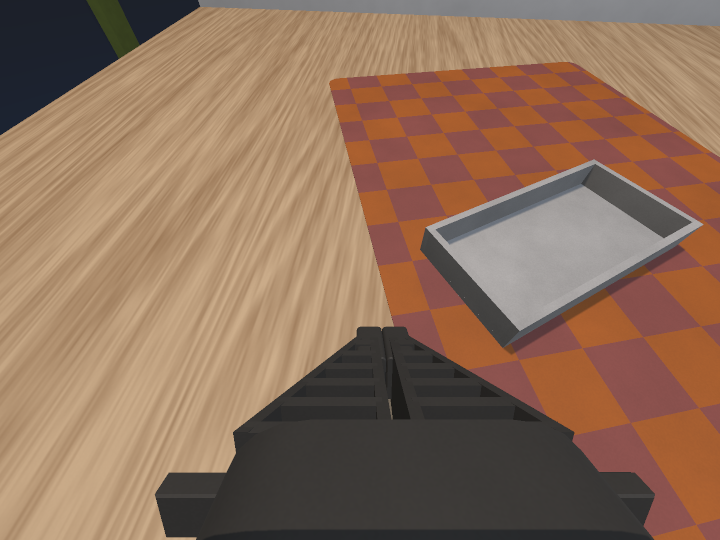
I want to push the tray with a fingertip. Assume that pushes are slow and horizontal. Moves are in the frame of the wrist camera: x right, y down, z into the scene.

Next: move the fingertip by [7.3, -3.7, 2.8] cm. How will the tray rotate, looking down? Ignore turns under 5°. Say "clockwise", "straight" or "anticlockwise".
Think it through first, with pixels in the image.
The push goes from [381, 344] to [511, 264].
In the image, it goes mostly right.
The center of mass is at [553, 241]. Projected to the push's height, it's at [558, 234].
The push's line passes through the center of mass.
Pushing right, through the center of mass, slides it with almost no turn.
Answer: straight

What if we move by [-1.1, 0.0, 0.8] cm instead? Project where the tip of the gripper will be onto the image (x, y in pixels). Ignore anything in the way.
[357, 340]

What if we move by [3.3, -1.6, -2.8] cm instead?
[477, 319]
